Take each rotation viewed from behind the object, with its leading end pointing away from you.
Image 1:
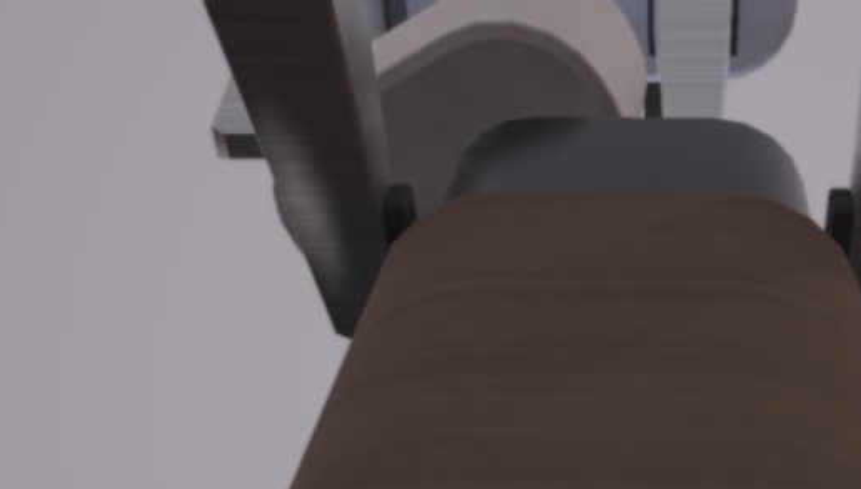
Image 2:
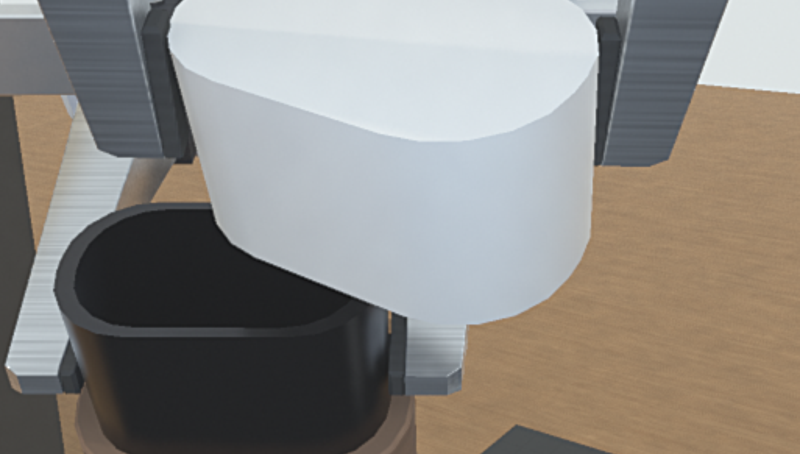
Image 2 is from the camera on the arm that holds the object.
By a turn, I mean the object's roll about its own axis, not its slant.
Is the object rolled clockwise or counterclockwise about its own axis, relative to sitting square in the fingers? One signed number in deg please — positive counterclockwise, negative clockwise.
-30
